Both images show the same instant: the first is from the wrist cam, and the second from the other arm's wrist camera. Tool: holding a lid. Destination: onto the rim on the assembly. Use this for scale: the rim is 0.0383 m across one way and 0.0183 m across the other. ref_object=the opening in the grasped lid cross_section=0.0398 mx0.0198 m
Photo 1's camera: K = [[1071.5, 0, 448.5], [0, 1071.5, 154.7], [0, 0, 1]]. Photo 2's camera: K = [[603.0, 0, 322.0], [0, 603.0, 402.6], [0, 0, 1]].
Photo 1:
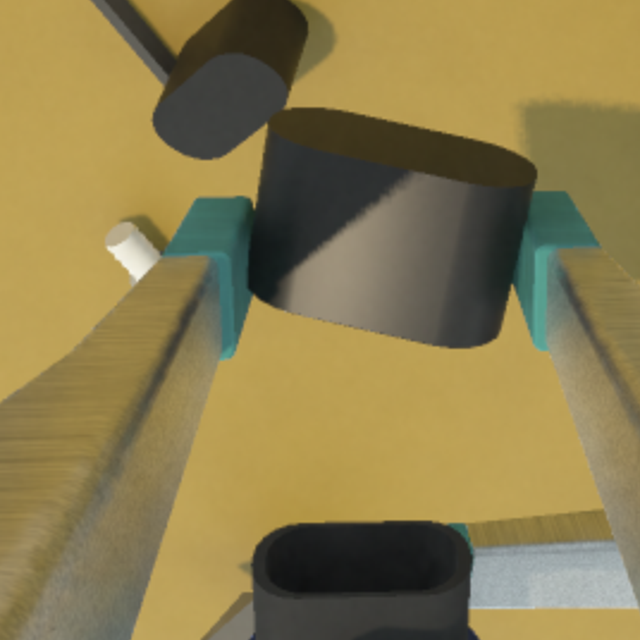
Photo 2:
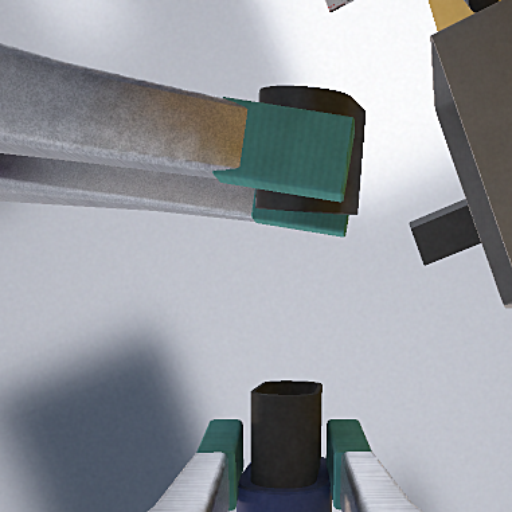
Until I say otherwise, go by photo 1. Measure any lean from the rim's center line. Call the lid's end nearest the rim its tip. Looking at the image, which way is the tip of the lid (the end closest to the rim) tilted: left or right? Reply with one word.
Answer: left

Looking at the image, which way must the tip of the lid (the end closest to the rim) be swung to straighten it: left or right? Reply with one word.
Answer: right

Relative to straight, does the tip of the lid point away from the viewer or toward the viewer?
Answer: toward

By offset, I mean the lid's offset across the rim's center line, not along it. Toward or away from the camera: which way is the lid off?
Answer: Away from the camera

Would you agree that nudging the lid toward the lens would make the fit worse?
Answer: No

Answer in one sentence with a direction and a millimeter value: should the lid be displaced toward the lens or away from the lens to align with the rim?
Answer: It should be displaced 5 mm toward the lens.

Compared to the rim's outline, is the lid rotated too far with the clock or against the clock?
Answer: with

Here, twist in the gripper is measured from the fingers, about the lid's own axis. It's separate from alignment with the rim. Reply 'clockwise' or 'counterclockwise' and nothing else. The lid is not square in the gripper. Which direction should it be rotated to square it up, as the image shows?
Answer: counterclockwise

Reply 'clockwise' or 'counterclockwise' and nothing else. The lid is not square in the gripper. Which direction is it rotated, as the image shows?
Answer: clockwise

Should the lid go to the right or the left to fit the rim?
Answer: It should go to the left.

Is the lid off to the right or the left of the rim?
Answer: It's off to the right.
